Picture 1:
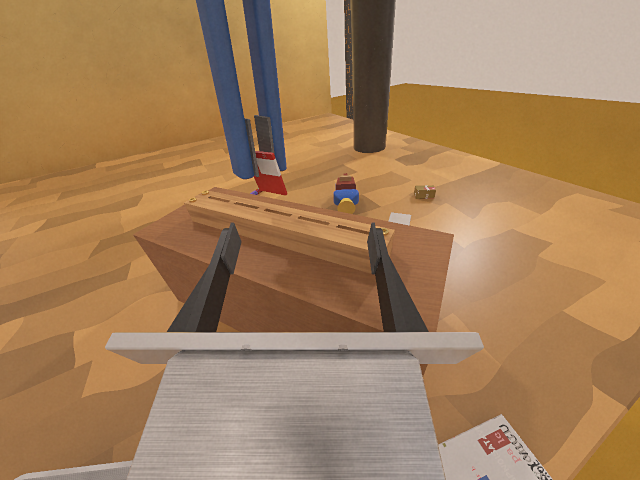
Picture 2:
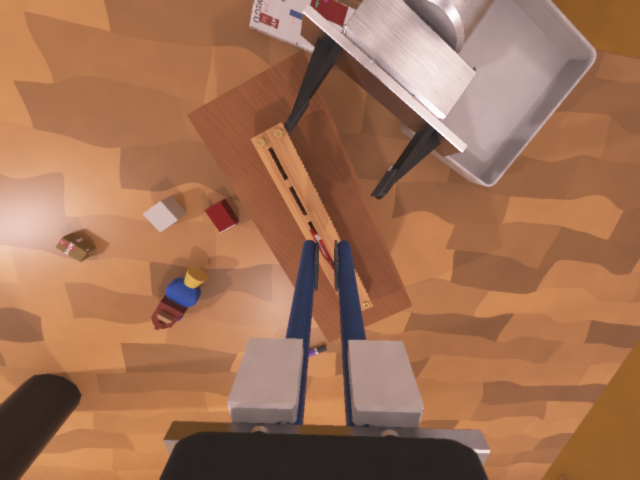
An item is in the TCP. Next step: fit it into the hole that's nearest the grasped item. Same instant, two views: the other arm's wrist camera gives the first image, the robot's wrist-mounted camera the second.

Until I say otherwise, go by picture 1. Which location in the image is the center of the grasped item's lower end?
(273, 192)

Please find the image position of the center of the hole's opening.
(277, 212)

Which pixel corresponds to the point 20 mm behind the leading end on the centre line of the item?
(263, 168)

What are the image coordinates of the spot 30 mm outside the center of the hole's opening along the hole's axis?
(268, 175)

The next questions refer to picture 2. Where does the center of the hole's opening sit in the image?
(316, 234)

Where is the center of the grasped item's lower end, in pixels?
(317, 242)

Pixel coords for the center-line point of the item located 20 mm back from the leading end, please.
(324, 250)

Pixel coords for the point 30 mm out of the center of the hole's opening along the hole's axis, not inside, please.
(319, 249)

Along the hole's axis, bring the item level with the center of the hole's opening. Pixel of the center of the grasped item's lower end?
(315, 234)

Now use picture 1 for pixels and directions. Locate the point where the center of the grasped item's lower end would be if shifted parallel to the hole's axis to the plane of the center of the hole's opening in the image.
(277, 212)

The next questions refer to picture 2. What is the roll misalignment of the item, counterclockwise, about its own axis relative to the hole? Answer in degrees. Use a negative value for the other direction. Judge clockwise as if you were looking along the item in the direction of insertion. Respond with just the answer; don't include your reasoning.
-1

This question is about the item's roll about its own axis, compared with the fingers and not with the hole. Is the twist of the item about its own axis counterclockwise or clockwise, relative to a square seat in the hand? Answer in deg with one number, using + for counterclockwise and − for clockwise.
26

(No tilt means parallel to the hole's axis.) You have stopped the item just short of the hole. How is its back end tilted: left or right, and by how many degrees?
Right, 11°

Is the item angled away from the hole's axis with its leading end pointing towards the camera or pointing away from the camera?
away

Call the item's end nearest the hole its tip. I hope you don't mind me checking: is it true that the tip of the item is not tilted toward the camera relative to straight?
Yes
